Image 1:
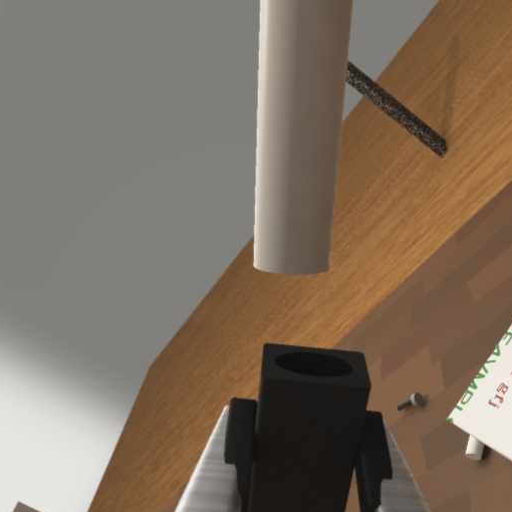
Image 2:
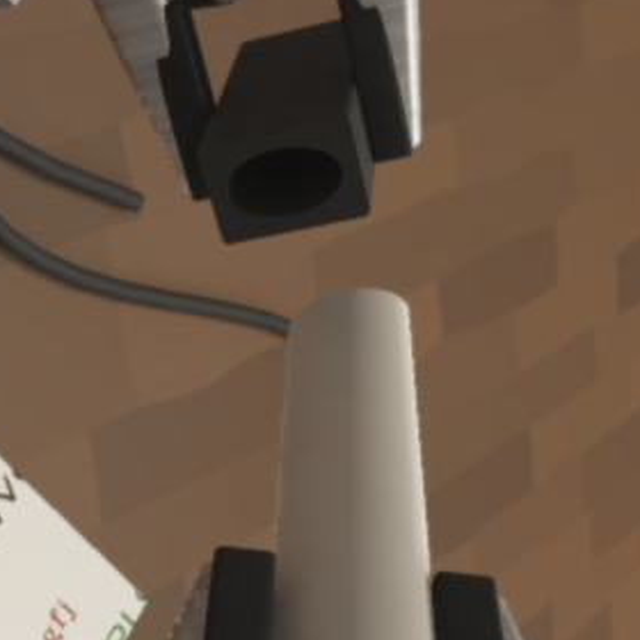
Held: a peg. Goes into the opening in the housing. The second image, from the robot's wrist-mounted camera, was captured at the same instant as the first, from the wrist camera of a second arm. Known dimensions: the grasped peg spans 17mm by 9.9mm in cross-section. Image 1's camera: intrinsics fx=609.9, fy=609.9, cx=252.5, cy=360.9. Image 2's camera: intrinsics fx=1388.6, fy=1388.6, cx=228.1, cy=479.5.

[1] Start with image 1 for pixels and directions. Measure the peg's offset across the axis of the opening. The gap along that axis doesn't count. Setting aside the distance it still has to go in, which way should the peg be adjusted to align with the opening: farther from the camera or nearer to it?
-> Nearer
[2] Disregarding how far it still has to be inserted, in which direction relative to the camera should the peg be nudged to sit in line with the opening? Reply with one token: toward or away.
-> toward
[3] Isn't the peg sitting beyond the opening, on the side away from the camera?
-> Yes
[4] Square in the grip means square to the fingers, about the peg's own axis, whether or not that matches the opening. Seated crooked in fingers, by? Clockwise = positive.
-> -21°
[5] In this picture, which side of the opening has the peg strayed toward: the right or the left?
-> It has strayed toward the left.
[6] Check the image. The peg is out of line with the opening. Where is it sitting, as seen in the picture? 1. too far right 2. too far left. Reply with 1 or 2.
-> 2
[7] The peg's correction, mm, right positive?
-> 7.9 mm
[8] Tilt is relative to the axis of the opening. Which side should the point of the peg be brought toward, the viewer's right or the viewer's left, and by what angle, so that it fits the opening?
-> The viewer's left, 3°
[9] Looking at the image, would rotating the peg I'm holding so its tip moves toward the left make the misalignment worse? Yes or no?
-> No
